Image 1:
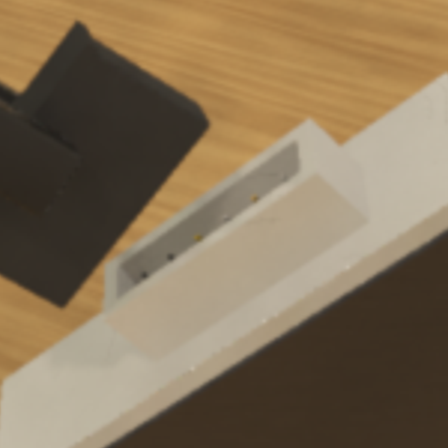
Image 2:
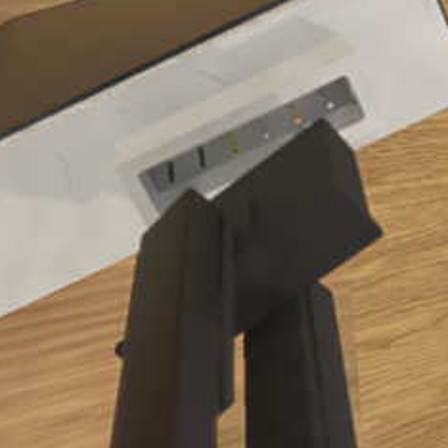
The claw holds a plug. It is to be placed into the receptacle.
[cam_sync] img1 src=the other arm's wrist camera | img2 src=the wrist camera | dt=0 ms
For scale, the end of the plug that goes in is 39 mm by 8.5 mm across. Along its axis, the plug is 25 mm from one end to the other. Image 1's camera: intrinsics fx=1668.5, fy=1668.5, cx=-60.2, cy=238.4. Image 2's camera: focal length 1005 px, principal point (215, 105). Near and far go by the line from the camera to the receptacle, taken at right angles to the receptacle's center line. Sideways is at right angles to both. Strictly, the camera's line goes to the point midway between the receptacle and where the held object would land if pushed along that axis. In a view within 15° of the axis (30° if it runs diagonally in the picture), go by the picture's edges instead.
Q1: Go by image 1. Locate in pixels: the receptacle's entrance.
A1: (204, 221)

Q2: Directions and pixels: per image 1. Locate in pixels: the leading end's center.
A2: (130, 208)

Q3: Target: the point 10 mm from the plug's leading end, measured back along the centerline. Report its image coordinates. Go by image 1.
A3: (80, 179)

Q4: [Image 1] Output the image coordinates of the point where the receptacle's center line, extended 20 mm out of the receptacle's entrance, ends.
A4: (118, 149)

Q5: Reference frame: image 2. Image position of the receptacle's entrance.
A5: (251, 146)

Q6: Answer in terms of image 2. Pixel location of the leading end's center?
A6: (242, 204)

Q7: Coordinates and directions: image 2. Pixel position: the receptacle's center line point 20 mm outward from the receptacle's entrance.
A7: (265, 190)

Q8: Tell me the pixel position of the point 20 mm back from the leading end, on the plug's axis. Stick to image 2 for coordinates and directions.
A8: (244, 275)

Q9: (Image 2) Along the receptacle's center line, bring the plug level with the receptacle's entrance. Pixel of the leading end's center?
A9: (235, 176)

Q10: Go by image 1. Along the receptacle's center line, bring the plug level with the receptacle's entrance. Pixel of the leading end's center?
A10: (182, 251)

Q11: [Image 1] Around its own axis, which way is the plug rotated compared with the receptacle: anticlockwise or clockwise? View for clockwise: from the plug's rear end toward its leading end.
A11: anticlockwise

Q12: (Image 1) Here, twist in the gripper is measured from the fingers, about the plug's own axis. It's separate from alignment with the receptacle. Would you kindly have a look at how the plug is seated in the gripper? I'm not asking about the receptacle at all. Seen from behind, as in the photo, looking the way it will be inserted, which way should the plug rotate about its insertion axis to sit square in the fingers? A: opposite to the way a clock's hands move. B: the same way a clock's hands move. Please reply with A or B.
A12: A

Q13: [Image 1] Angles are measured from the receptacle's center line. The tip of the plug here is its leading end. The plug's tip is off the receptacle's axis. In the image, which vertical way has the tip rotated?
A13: Up

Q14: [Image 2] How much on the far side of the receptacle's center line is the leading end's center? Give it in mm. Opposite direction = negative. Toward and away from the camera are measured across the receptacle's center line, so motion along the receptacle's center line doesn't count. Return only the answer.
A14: 5
